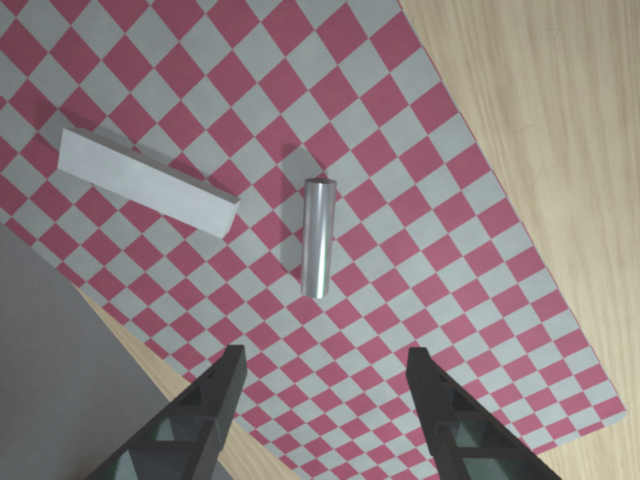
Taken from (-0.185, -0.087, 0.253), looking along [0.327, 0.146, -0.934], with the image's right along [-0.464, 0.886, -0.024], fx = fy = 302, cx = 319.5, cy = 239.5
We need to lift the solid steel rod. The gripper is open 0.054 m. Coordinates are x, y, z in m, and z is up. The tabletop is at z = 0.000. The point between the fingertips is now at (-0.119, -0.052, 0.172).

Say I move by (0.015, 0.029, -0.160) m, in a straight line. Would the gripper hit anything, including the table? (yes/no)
yes
